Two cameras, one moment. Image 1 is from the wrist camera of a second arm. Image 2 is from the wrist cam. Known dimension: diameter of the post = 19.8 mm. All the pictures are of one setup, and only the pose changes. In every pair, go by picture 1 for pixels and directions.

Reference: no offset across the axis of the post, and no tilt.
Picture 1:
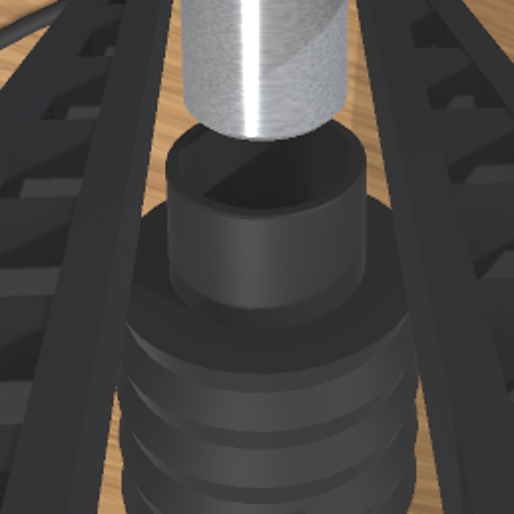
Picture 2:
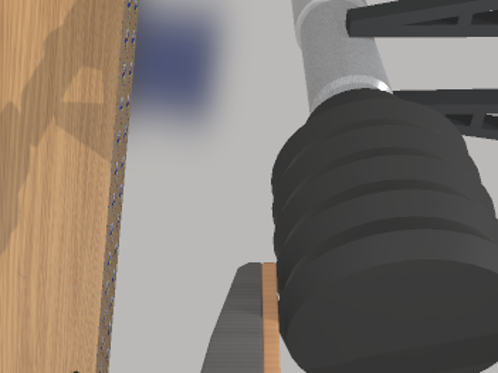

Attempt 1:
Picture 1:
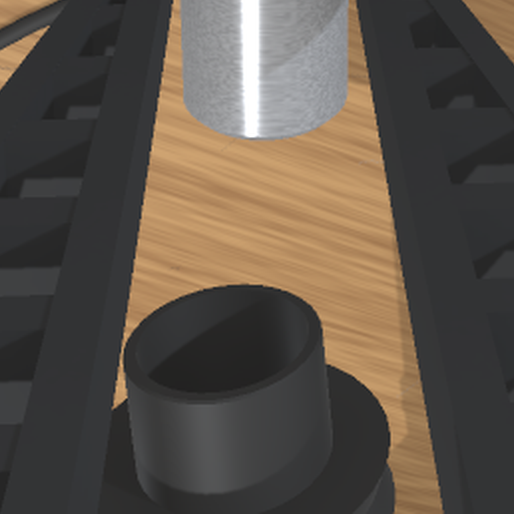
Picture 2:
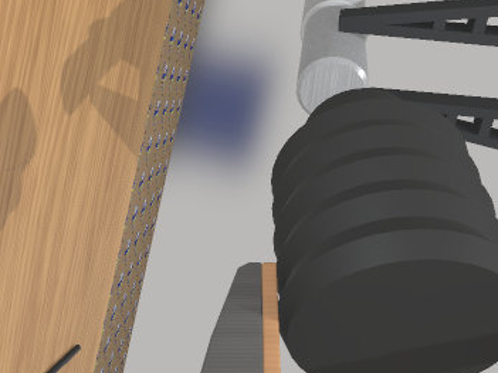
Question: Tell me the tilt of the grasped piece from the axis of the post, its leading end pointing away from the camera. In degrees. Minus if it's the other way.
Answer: 8
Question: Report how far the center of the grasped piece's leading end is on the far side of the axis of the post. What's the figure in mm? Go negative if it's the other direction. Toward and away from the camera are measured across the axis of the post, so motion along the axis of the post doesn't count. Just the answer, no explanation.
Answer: -5.2
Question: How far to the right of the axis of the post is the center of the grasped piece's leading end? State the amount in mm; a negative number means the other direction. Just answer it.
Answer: -5.7
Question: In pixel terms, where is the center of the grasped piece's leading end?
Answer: (222, 338)
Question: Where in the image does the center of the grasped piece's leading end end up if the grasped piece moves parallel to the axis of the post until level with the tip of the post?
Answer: (217, 126)
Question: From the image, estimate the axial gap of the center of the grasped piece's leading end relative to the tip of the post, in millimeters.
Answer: 29.7 mm

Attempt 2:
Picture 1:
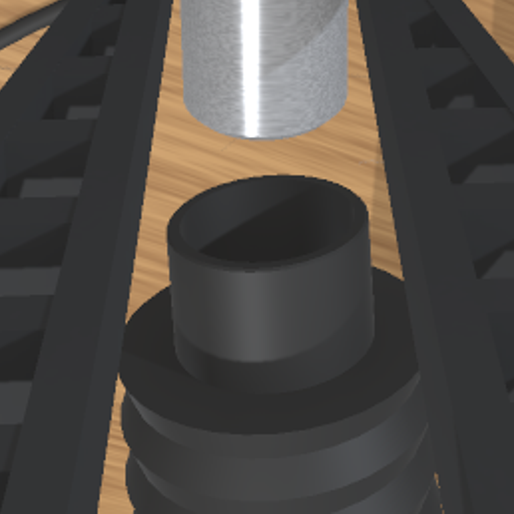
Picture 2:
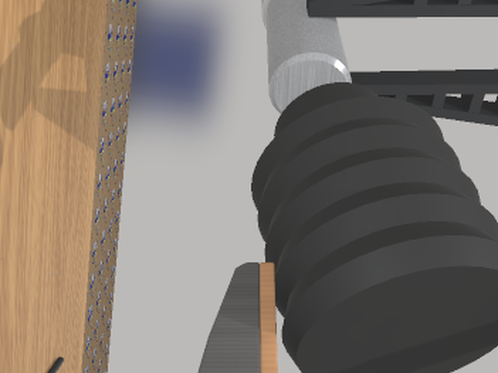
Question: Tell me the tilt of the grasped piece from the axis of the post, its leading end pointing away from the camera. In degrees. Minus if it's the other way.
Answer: 9
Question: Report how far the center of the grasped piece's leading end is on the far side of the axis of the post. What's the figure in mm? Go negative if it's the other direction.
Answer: -3.1
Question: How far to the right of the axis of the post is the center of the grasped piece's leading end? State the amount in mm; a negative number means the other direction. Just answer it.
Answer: 0.1
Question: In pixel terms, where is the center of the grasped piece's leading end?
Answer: (267, 218)
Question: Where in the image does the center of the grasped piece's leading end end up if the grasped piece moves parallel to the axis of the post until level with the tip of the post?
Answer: (266, 114)
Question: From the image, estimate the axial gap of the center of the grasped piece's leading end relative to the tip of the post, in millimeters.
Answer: 14.2 mm

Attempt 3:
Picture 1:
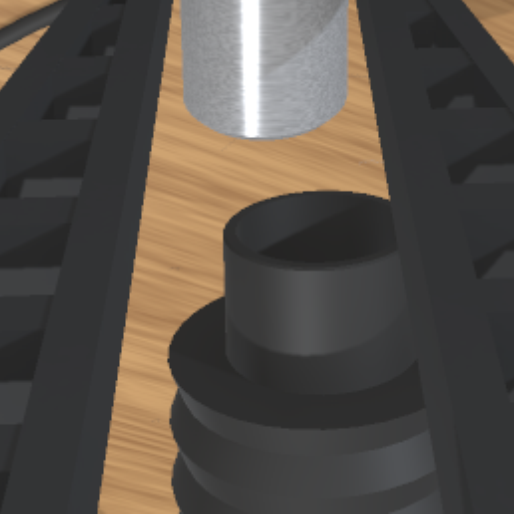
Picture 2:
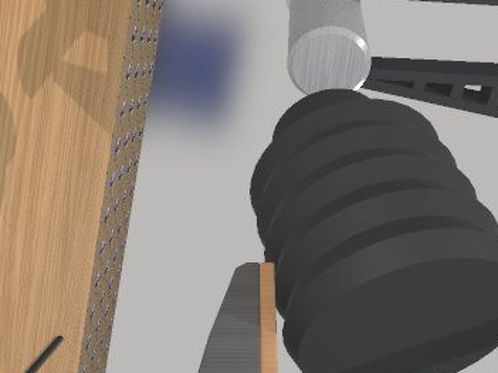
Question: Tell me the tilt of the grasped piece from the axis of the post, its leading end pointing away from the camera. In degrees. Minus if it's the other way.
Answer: 13
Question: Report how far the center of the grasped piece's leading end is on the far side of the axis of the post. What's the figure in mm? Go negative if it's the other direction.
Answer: 0.5
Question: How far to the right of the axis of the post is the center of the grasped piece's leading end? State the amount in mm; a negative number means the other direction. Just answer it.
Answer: 6.8
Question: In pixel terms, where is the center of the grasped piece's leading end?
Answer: (321, 226)
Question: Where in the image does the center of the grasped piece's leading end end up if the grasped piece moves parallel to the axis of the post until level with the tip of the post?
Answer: (321, 98)
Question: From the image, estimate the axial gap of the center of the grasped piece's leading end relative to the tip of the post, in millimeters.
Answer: 18.1 mm

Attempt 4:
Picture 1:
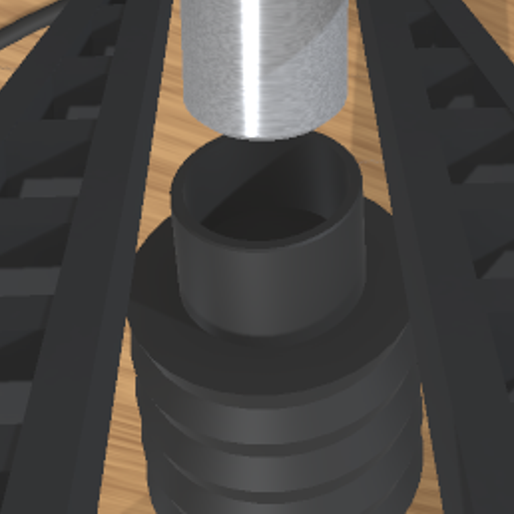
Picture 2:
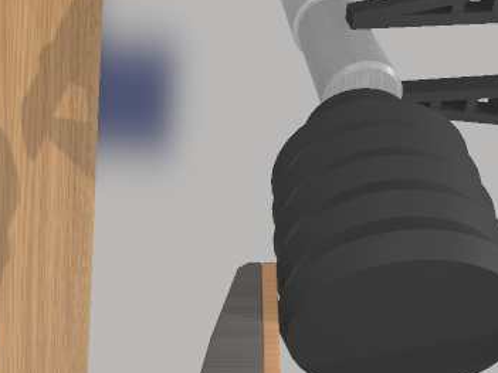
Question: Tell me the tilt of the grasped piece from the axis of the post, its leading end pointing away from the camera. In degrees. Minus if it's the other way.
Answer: -5
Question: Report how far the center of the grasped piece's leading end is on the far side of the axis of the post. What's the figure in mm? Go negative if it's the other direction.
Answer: 4.8
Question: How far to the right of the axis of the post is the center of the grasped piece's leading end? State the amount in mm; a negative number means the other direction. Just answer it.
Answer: 0.0
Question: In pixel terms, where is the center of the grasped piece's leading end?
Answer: (266, 182)
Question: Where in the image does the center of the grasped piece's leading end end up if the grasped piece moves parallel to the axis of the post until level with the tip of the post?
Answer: (265, 81)
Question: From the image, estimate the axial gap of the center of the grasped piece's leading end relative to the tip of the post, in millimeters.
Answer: 14.5 mm
